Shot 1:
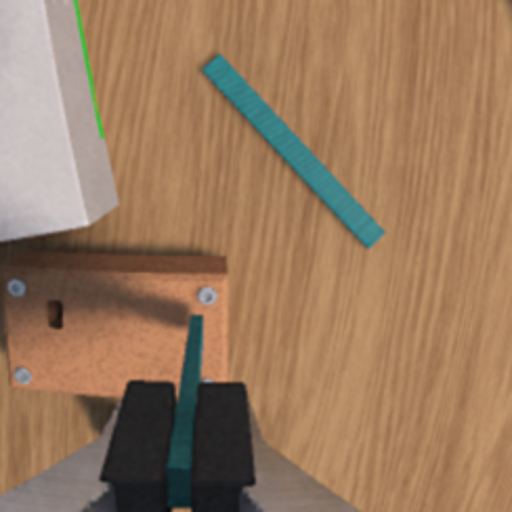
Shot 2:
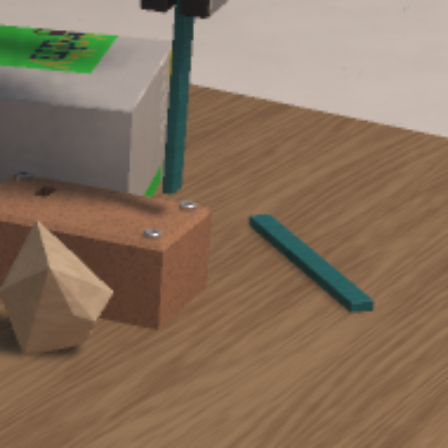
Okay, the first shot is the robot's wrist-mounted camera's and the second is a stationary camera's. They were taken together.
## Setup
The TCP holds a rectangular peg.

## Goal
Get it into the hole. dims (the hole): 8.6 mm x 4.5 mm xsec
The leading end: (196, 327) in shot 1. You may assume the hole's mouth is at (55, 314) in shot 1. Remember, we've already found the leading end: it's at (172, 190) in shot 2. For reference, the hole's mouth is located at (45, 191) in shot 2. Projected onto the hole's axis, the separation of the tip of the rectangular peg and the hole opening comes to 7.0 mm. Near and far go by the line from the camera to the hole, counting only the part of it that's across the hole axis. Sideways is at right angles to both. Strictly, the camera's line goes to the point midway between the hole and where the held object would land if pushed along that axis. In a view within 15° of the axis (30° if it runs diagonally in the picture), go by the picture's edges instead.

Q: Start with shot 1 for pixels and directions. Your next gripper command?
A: Shift the rectangular peg 35.0 mm left and 17.7 mm away from the camera. Then push it straight in.
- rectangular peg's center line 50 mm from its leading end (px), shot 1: (187, 411)
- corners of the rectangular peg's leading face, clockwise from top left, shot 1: (190, 313), (203, 313), (203, 341), (190, 341)
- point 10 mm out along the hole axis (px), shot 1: (45, 325)
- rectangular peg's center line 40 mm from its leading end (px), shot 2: (181, 51)
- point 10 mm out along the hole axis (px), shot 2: (46, 158)
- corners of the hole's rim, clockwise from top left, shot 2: (32, 194), (44, 186), (58, 188), (46, 197)
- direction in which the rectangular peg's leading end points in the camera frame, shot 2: [-0.05, 0.90, 0.44]
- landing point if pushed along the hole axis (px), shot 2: (170, 214)
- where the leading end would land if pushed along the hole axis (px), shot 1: (197, 319)

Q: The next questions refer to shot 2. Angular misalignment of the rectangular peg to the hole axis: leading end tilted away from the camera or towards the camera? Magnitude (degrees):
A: towards, 1.1°
